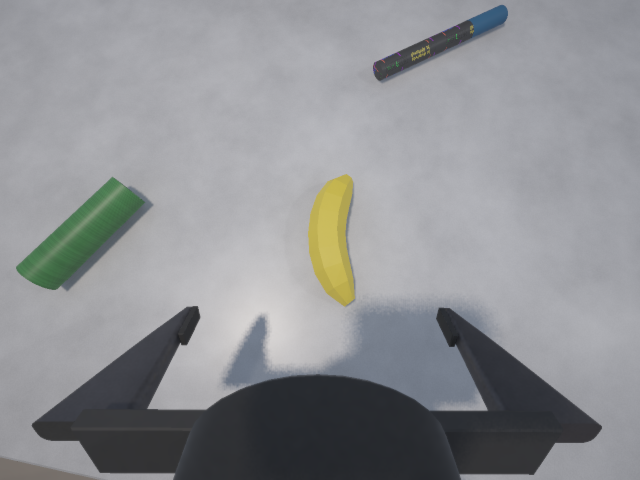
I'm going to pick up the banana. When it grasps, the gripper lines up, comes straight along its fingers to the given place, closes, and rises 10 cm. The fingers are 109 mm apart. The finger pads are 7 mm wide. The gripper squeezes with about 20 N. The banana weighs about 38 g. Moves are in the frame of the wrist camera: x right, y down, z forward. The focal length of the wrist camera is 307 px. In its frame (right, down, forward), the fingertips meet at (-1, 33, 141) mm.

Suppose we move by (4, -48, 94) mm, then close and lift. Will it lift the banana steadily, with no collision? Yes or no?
Yes
